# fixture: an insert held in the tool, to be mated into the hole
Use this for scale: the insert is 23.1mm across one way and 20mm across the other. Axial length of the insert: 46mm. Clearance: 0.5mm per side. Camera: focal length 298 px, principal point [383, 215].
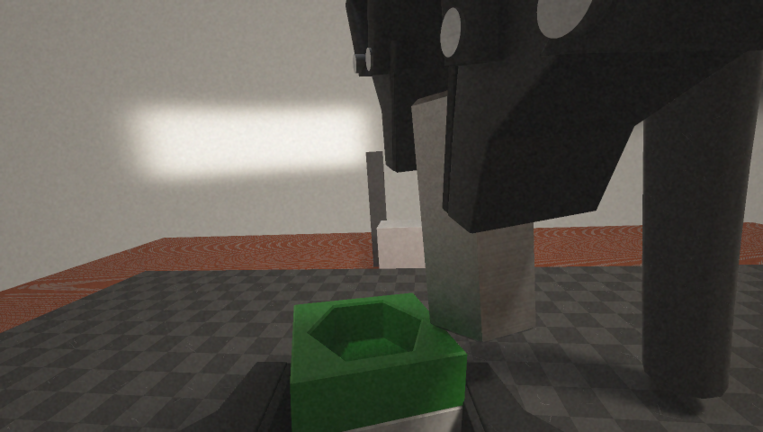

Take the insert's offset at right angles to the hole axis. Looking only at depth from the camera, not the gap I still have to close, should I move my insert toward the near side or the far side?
Toward the near side.
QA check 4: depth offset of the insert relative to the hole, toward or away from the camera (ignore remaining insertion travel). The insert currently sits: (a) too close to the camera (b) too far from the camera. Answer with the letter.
b
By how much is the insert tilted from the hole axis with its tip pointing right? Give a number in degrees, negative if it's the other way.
7
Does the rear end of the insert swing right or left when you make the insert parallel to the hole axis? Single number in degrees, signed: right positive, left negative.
7
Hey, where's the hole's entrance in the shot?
[368, 324]
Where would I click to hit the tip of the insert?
[479, 315]
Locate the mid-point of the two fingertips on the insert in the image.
[465, 181]
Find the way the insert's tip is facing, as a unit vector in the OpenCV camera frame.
[0.11, 0.98, 0.16]
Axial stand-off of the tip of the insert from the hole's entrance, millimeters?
1 mm
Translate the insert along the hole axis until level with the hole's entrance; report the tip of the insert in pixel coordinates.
[479, 321]
